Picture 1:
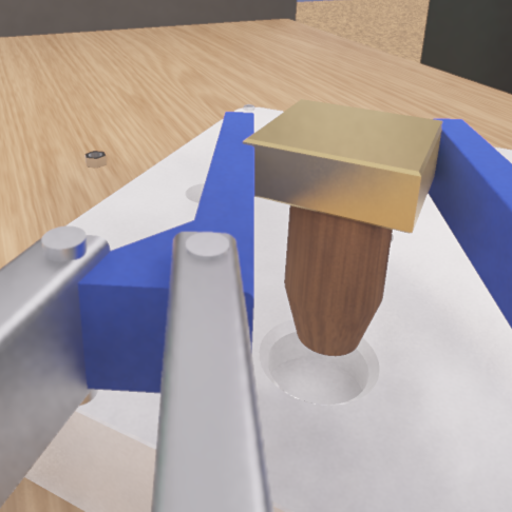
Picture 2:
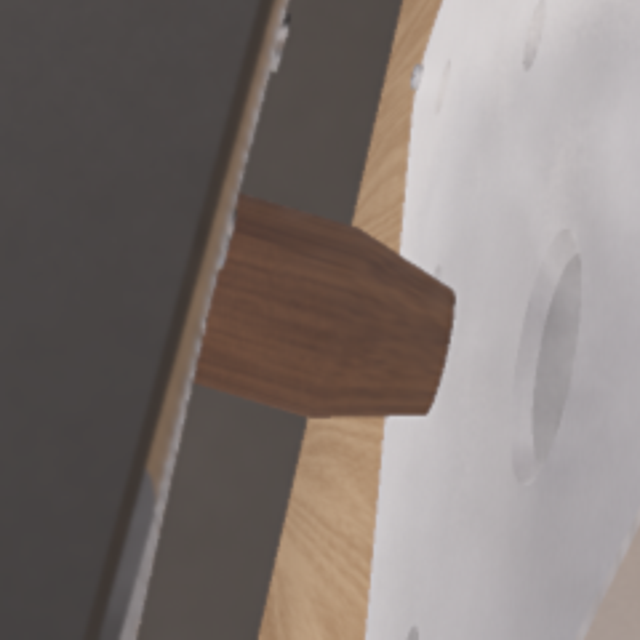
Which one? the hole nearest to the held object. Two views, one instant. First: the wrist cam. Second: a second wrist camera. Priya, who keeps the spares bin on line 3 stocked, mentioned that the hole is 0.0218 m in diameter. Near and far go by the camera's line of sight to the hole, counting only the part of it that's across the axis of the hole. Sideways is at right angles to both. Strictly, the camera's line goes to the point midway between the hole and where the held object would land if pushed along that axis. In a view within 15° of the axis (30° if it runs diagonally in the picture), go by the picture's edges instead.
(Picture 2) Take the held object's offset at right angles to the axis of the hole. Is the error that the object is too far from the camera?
No
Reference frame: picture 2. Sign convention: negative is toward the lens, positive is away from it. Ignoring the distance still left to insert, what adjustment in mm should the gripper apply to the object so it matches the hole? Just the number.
6.6
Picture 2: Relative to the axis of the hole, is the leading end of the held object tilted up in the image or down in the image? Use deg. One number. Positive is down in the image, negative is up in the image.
+1
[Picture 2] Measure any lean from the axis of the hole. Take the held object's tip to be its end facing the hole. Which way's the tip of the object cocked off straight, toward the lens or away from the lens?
Toward
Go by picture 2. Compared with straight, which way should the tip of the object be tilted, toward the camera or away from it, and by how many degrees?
Away from the camera, 2°
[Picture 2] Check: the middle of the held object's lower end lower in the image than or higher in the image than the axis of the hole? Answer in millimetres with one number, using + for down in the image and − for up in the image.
+2.6
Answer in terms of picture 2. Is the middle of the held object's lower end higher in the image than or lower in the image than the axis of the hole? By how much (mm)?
2.6 mm lower
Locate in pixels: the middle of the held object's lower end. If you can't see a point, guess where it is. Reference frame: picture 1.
[327, 334]
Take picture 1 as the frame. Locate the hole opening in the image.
[318, 357]
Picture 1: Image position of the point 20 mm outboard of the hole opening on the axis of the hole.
[326, 280]
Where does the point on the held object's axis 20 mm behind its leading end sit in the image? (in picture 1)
[337, 246]
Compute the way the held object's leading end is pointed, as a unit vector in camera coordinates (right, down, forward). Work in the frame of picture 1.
[-0.02, 0.94, 0.33]
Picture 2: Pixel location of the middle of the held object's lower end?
[439, 351]
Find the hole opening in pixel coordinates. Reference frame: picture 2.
[544, 352]
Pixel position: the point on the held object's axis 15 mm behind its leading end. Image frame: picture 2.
[299, 309]
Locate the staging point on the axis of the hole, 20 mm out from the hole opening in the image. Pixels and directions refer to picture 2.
[365, 303]
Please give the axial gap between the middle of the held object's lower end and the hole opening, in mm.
12.3
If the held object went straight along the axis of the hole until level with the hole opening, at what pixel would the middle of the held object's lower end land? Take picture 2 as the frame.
[554, 383]
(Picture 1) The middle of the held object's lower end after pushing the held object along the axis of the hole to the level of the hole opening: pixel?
[322, 382]
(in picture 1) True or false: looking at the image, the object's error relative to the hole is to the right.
True
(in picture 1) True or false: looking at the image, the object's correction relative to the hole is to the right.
False
